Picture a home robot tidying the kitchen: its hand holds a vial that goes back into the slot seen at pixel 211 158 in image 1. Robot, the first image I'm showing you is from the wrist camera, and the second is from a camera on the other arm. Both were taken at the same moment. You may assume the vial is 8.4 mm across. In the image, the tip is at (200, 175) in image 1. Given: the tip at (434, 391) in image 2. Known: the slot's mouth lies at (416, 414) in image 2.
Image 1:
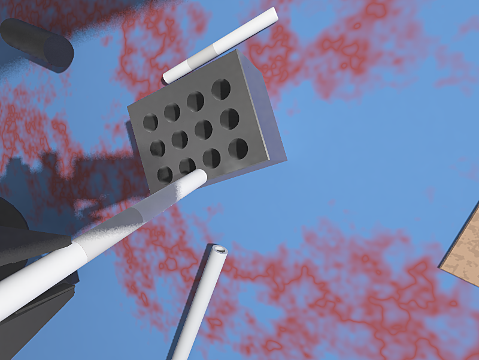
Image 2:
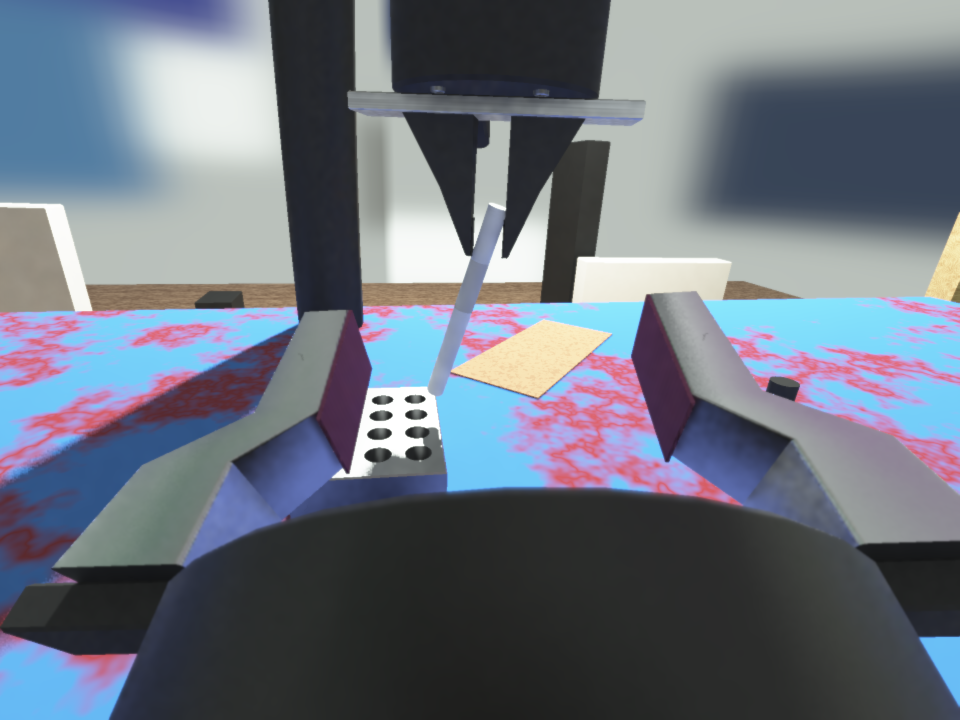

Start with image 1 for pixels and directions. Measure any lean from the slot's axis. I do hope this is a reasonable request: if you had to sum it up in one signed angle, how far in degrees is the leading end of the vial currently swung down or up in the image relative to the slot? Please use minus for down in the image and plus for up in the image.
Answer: +17°
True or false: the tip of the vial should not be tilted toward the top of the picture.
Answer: True
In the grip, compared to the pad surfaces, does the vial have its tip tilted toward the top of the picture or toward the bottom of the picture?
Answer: up
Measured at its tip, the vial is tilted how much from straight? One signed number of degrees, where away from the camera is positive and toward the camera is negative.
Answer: -5°
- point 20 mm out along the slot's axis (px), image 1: (192, 158)
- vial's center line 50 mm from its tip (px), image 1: (126, 222)
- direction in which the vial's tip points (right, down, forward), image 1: [0.42, -0.35, 0.83]
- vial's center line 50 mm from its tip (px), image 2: (466, 301)
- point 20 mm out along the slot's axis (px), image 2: (415, 378)
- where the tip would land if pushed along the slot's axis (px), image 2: (434, 415)
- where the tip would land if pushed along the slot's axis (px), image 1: (212, 174)
